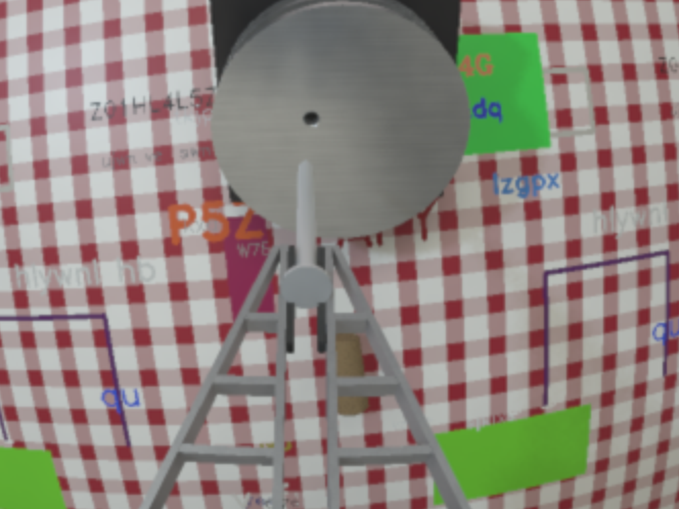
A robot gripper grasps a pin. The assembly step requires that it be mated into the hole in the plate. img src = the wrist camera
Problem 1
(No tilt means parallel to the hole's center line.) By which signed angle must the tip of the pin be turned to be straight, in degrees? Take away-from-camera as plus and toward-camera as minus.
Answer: -9°

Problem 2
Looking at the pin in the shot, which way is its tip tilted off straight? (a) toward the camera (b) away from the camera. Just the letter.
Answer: b

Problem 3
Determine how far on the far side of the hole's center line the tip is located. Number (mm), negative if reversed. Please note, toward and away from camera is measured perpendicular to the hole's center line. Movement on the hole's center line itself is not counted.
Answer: 1.8

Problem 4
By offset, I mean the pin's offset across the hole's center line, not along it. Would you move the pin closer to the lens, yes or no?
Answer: Yes
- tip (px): (305, 160)
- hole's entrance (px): (311, 119)
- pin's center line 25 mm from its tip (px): (305, 190)
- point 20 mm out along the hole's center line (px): (312, 144)
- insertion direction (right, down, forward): [-0.01, -0.53, 0.85]
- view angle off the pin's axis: 20°
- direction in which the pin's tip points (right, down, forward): [0.00, -0.38, 0.92]
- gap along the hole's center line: 28.0 mm
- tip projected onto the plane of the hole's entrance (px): (305, 123)
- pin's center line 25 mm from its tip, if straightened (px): (306, 202)
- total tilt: 9°
